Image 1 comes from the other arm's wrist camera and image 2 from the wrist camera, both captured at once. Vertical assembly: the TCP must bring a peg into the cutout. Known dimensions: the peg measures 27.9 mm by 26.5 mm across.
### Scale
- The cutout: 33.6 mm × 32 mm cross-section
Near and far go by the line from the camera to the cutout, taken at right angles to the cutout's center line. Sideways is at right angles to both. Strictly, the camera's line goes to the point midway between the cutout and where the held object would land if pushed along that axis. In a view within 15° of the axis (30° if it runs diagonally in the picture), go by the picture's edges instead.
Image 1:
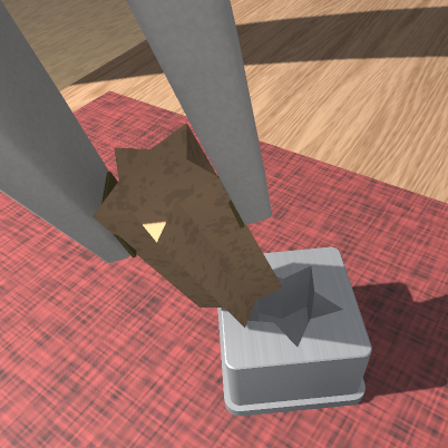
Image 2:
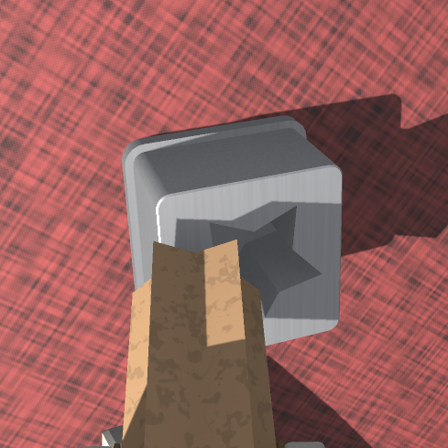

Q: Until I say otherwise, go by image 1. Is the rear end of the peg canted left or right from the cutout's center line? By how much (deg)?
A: 14° left
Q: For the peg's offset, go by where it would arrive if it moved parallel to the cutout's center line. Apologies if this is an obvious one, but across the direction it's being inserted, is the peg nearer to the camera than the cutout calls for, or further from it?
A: further
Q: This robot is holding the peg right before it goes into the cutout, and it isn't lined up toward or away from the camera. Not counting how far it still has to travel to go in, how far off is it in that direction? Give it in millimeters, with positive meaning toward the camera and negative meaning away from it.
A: -2.5 mm
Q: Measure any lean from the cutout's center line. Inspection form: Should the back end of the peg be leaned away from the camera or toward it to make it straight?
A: The back end should be leaned 18° away from the camera.
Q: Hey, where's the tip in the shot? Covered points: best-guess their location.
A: x=238, y=285
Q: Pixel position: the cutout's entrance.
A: x=288, y=301
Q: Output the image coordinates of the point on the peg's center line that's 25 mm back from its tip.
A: x=212, y=252
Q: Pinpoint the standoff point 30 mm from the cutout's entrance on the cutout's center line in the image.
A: x=292, y=234
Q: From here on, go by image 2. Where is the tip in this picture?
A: x=195, y=278
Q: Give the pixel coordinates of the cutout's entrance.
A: x=255, y=268
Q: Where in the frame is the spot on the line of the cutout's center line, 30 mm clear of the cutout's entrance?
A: x=310, y=349
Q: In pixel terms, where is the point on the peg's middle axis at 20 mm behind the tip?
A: x=197, y=358
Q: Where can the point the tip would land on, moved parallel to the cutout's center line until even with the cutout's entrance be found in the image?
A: x=189, y=265
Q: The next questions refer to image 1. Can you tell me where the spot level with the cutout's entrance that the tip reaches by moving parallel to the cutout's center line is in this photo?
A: x=239, y=295
